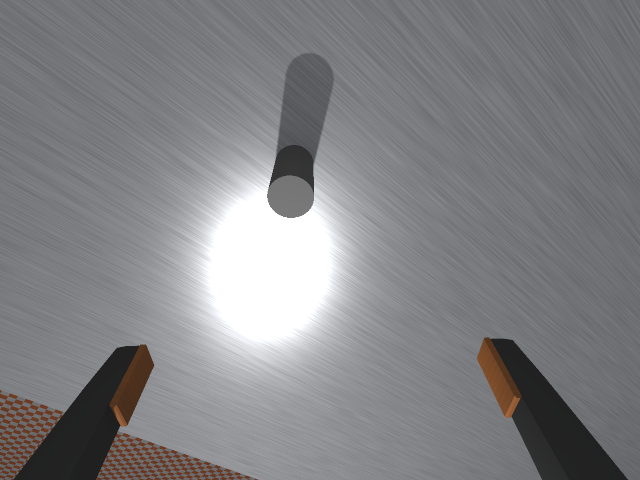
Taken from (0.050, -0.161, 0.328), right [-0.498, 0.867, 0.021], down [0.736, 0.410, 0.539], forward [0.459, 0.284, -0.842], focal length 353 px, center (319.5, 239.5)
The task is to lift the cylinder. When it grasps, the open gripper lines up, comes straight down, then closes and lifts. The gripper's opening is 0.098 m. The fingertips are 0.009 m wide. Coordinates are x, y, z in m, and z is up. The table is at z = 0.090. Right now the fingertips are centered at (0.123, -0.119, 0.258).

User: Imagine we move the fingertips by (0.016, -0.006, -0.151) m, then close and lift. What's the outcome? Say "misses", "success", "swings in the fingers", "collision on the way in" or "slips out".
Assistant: success

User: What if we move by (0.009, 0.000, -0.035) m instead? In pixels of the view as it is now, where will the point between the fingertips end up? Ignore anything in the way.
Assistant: (303, 293)

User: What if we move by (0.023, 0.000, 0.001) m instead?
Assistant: (282, 393)

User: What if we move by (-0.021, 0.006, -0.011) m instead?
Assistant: (367, 289)
